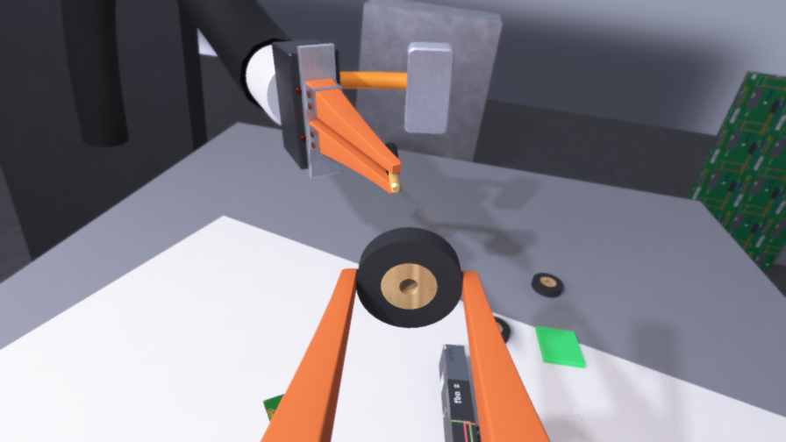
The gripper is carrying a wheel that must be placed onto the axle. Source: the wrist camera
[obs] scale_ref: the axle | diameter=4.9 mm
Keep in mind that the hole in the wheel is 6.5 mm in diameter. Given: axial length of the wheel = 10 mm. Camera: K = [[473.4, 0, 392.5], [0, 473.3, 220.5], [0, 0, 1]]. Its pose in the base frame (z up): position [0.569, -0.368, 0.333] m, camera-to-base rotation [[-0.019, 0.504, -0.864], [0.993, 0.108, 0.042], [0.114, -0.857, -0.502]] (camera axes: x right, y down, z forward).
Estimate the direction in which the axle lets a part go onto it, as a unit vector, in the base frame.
[-1.00, -0.07, -0.02]

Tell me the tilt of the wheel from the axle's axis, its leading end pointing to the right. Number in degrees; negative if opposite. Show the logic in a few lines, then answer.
Leading end at (409, 270)
10 mm back along its center line: (409, 287)
If it were straight, that would be at (411, 287)
The difference has a component of 2.8 px to the left
At about 3.0 px/mm, that's 2.8 / 3.0 = 0.9 mm
Its back end leans asin(0.9 / 10) = 5° that way, so its leading end points to the right
=> 5

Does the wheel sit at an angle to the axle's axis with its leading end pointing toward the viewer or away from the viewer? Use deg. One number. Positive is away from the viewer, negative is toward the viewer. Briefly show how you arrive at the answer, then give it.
Leading end at (409, 270)
10 mm back along its center line: (409, 287)
If it were straight, that would be at (411, 287)
The difference has a component of 0.8 px toward the viewer
At about 2.39 px/mm, that's 0.8 / 2.39 = 0.3 mm
Its back end leans asin(0.3 / 10) = 2° that way, so its leading end points away from the viewer
=> 2

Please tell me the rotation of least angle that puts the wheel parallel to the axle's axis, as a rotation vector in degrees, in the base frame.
[0, 1, 6]

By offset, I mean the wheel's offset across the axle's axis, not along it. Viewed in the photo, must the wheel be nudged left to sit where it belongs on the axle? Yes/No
Yes

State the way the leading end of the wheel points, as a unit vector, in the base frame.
[-1.00, 0.03, -0.03]
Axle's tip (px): (395, 188)
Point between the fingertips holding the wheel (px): (409, 275)
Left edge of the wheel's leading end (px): (359, 274)
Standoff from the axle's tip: 69.0 mm
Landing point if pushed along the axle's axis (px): (396, 186)
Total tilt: 6 deg
